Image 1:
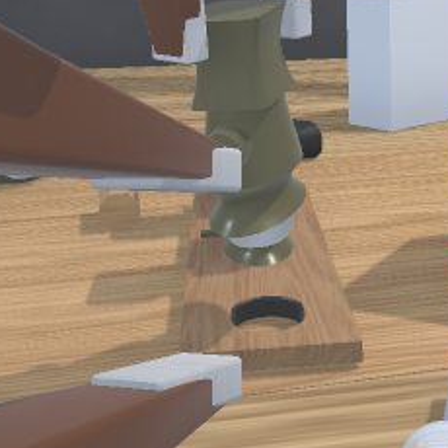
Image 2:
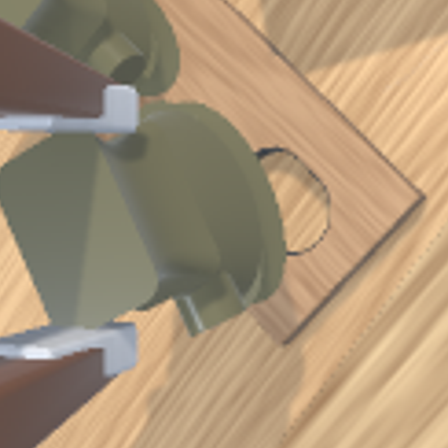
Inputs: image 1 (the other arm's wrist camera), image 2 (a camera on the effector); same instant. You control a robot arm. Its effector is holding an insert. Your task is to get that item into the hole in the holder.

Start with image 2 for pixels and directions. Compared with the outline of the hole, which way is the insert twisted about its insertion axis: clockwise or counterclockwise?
It's twisted clockwise.
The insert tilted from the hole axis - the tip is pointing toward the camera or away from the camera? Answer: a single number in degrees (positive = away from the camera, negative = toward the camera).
1
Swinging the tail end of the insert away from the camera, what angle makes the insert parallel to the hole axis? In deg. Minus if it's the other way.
1
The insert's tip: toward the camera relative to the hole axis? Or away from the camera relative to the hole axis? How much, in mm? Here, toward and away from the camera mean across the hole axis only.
0 mm
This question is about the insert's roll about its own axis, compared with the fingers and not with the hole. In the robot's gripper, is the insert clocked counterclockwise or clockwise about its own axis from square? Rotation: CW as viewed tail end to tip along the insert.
Counterclockwise
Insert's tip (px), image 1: (262, 231)
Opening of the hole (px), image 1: (267, 313)
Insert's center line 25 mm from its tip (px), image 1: (251, 147)
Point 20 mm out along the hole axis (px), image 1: (264, 247)
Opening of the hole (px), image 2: (280, 201)
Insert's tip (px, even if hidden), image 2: (235, 198)
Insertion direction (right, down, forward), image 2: [0.41, 0.07, 0.91]
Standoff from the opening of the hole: 25 mm
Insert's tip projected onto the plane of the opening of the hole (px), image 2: (279, 201)
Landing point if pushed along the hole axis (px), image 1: (266, 313)
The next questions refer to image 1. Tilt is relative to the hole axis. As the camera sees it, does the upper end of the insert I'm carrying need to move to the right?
Yes
